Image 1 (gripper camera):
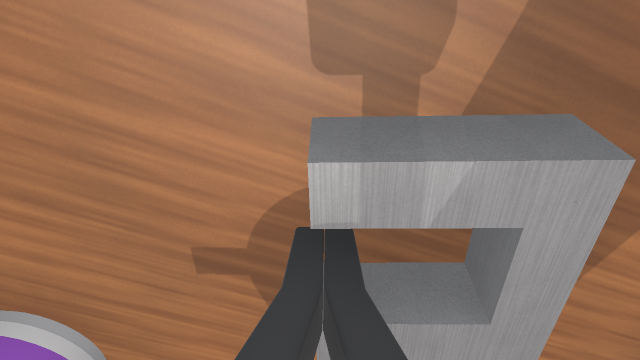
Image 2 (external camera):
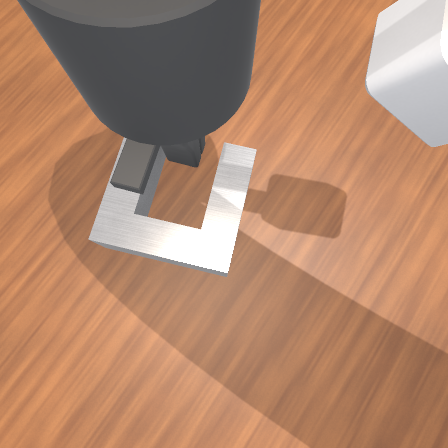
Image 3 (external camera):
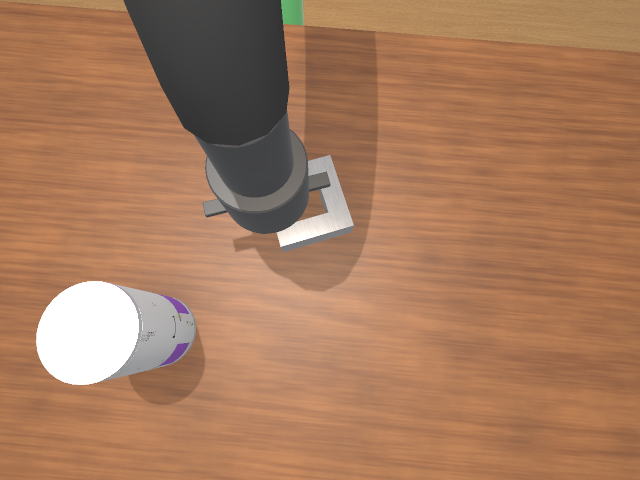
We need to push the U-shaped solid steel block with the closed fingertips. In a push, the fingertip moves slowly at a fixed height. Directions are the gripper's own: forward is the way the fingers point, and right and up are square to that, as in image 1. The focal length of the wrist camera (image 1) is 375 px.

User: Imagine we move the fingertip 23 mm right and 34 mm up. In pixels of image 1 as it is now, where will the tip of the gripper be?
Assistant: (407, 163)

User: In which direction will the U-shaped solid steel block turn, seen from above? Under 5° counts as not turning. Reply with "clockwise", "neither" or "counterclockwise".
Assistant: clockwise
